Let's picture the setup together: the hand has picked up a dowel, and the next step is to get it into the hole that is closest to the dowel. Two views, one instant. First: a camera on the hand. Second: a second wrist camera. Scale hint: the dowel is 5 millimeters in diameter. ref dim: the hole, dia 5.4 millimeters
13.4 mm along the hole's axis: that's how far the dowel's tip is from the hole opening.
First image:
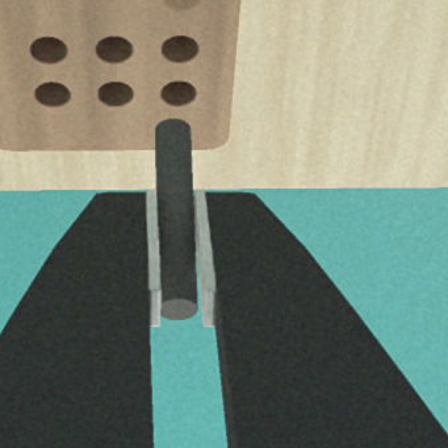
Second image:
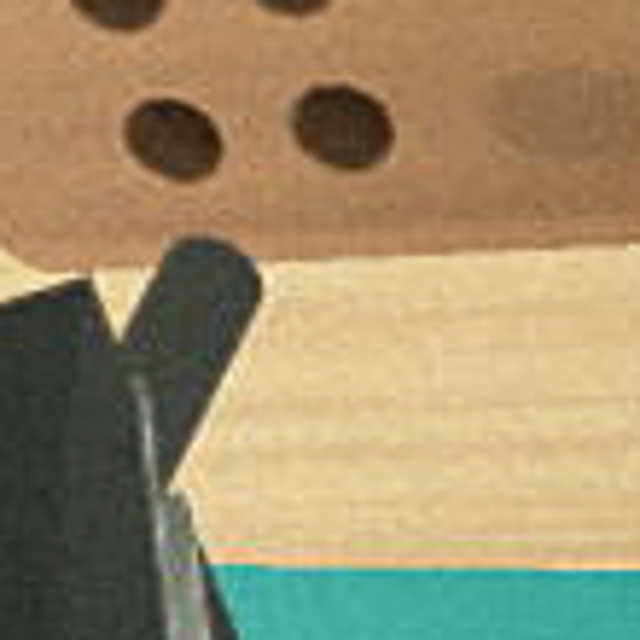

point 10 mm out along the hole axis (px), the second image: (281,253)
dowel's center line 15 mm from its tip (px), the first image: (175,217)
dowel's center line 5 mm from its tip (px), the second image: (176,347)
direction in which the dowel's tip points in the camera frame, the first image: [0.00, -0.82, 0.58]
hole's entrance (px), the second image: (342,129)
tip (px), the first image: (172,130)
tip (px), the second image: (212,278)
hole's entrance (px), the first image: (180,49)
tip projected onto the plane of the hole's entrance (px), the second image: (299,111)

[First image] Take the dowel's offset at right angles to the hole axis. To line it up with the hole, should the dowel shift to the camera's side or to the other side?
the camera's side

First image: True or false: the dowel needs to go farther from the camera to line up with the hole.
False
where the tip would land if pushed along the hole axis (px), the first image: (170,59)
